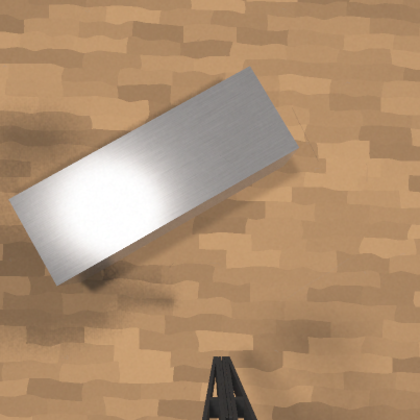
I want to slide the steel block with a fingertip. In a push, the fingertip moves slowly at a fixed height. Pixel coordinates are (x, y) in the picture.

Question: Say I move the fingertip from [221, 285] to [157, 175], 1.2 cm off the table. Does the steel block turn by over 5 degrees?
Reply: No
